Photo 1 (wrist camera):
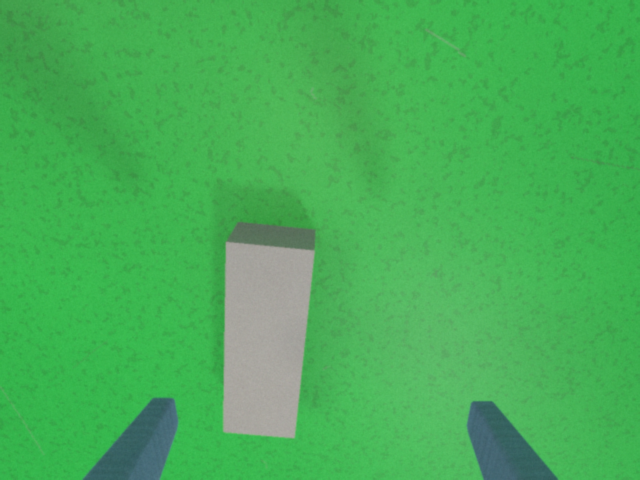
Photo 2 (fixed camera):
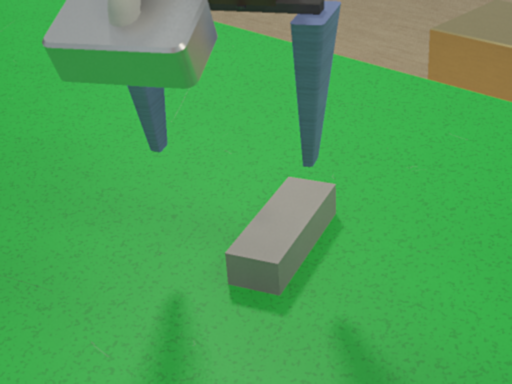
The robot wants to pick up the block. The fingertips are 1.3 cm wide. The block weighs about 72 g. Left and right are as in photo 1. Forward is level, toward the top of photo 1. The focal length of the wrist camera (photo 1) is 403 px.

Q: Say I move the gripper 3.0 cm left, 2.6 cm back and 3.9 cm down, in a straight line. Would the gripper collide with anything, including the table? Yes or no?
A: No

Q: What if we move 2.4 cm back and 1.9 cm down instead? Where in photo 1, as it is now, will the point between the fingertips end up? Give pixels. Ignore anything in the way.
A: (322, 422)
